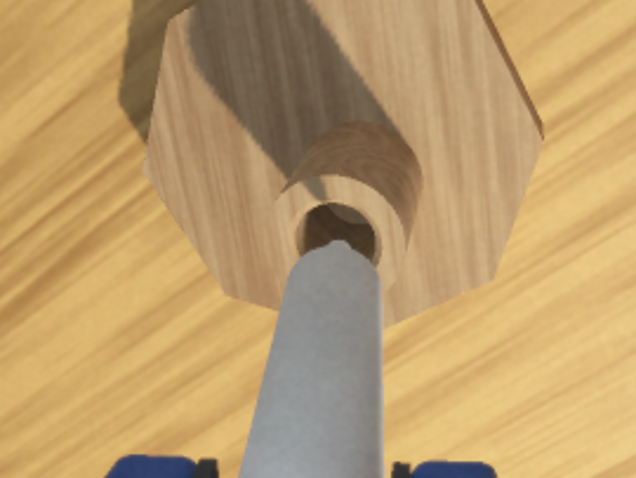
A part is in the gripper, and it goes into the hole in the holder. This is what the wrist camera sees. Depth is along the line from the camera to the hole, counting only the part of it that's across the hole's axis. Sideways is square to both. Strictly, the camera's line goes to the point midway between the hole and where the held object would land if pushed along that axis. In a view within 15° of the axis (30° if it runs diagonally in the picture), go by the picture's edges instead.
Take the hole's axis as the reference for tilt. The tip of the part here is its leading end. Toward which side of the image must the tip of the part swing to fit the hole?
Right

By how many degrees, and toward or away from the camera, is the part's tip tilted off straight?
7 degrees, away from the camera.

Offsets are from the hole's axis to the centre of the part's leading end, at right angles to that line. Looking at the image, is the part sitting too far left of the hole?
No

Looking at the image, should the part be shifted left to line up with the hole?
Yes

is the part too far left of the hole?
no

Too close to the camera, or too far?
Too close.

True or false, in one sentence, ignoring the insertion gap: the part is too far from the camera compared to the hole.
False, it is not too far from the camera.
